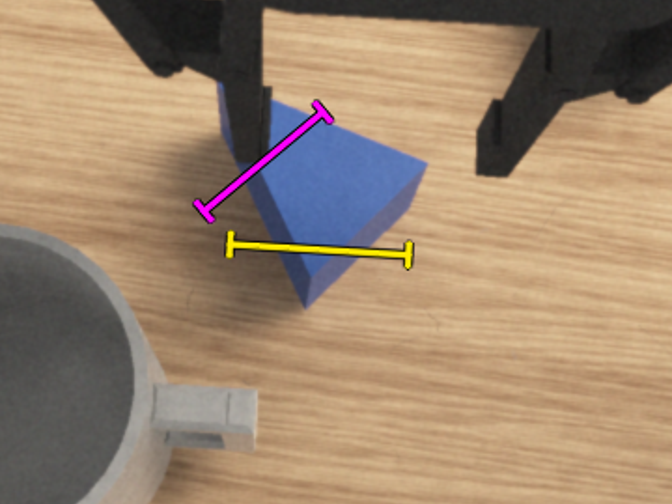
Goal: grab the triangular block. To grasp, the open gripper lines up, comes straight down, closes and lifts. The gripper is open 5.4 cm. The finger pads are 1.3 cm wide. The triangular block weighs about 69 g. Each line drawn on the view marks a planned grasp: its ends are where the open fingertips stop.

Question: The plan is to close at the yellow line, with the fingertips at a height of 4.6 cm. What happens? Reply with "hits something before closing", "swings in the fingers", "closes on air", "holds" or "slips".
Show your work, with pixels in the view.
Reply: Open fingertips: [230, 244] and [408, 255]
Way in: clear.
Between the pads: nothing. They close 0.3 cm short of it.
Answer: closes on air
